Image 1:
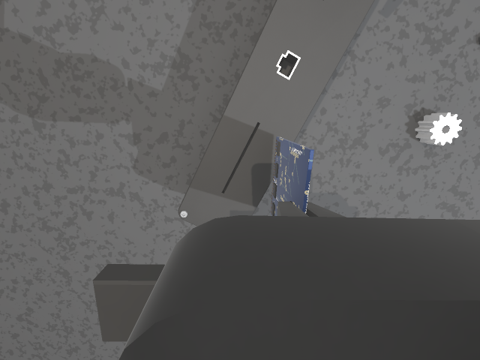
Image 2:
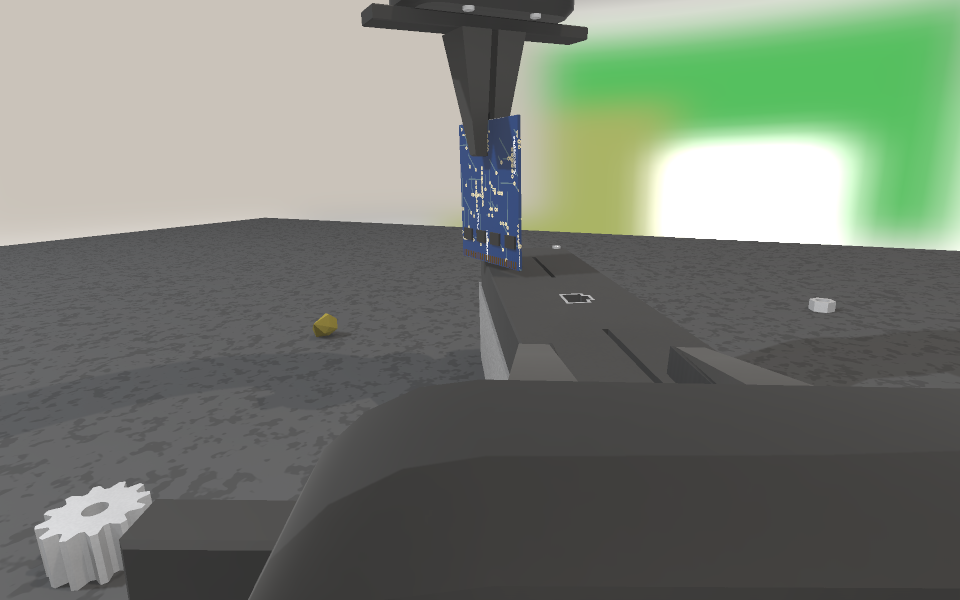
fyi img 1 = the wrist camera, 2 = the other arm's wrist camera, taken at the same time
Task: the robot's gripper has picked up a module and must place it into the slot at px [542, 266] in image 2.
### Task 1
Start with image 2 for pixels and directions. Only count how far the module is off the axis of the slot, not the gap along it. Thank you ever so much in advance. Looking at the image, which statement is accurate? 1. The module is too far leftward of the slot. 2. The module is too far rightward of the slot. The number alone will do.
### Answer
1
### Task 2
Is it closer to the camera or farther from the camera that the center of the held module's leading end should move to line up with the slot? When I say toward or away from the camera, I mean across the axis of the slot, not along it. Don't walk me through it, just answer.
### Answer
Farther
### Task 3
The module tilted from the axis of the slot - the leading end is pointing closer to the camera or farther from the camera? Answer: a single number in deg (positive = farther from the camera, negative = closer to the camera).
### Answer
0
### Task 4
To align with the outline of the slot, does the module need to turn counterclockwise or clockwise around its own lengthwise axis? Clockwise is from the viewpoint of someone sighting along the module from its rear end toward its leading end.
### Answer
Clockwise
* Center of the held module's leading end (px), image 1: (274, 176)
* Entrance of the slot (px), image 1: (240, 159)
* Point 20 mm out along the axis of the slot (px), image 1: (240, 164)
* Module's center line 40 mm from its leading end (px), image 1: (286, 195)
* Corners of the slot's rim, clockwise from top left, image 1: (257, 122), (260, 123), (224, 193), (221, 191)
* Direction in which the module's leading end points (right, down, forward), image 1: [-0.02, -0.27, 0.96]
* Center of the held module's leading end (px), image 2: (490, 262)
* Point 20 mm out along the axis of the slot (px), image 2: (542, 227)
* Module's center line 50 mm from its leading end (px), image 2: (487, 162)
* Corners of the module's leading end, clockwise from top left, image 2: (464, 255), (466, 255), (520, 270), (518, 271)
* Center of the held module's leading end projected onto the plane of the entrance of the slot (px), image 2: (490, 268)
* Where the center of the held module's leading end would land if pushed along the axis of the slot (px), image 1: (273, 175)
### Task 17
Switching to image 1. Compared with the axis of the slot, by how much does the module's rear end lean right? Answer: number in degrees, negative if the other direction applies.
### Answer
0
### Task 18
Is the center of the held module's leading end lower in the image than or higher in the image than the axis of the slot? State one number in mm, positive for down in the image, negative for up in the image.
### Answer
12.0
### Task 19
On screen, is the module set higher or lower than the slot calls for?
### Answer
lower
